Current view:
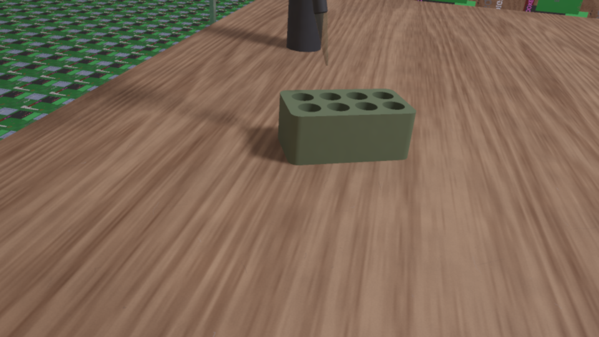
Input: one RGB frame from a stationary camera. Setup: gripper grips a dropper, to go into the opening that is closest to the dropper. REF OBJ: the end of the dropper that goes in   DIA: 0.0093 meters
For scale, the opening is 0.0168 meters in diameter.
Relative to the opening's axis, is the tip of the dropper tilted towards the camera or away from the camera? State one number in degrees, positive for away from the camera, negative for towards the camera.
-10

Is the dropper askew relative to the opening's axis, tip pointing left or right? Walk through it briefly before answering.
Tip at (326, 65)
30 mm back along its center line: (322, 23)
If it were straight, that would be at (330, 23)
The difference has a component of 8.9 px left
At about 1.4 px/mm, that's 8.9 / 1.4 = 6.4 mm
Its top leans asin(6.4 / 30) = 12° that way, so its tip points right
Answer: right
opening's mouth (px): (330, 96)
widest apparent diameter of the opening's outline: 22 px
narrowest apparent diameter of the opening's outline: 8 px
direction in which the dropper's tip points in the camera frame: [0.14, 0.94, 0.30]
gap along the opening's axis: 23.9 mm
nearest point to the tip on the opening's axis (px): (333, 65)
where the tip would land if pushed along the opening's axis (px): (324, 96)
